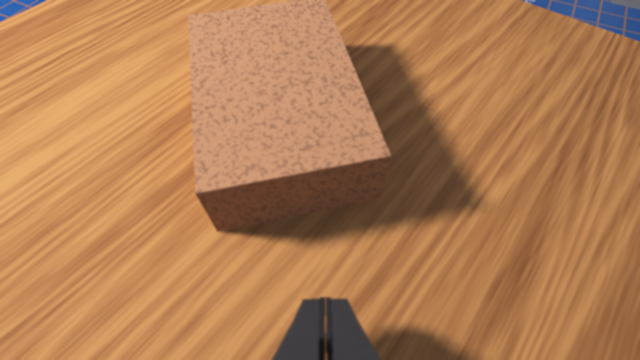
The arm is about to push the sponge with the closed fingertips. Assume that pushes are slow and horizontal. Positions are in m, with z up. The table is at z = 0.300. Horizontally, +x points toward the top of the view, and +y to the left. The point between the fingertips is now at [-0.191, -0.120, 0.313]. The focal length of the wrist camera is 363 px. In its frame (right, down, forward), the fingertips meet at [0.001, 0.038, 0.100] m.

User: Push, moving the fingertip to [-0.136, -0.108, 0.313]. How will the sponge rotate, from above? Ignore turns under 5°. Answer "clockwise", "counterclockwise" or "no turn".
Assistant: no turn

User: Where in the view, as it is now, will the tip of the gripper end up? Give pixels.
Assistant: [292, 159]
